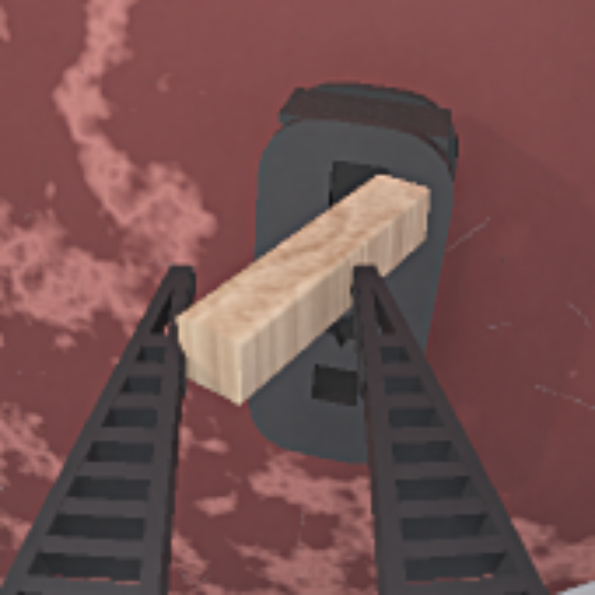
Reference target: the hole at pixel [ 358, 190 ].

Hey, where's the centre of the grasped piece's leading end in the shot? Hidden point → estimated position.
(401, 207)

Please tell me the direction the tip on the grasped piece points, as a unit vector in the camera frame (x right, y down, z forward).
[0.60, -0.39, 0.70]

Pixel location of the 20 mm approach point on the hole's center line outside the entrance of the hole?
(345, 229)

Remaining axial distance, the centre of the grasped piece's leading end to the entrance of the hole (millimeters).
19.1 mm

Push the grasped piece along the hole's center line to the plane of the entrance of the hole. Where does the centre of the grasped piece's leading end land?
(409, 171)

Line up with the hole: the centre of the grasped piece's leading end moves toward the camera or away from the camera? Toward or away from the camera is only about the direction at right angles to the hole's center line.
Away

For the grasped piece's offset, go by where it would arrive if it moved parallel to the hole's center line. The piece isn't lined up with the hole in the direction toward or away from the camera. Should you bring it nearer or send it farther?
Farther

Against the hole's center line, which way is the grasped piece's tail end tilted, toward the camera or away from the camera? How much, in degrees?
Away, 5°

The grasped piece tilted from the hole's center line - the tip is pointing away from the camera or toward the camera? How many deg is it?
Toward, 5°

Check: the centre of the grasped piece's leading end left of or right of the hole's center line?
Right

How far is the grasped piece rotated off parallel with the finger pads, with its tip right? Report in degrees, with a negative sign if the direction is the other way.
37

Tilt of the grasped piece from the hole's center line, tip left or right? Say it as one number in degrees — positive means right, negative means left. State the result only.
22

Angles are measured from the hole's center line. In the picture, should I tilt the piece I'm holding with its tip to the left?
Yes
